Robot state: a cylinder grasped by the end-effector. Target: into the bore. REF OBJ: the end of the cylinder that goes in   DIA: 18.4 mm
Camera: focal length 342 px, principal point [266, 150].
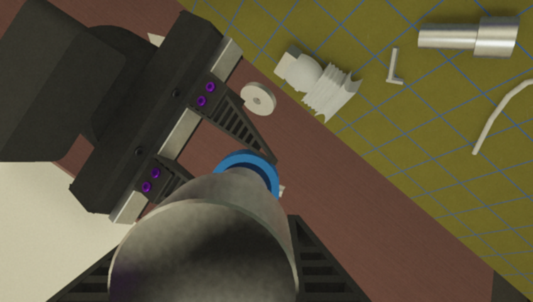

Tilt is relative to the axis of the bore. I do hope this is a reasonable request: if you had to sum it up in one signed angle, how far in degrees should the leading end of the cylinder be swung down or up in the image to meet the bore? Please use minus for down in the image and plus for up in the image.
-5°
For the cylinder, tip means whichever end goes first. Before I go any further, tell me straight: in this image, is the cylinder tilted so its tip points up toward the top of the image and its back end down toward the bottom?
Yes
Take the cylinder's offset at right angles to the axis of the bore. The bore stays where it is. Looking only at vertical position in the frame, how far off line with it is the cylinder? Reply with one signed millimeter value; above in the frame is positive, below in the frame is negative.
+1.5 mm
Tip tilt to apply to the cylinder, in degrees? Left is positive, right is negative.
+2°
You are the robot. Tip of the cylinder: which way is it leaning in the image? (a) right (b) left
a
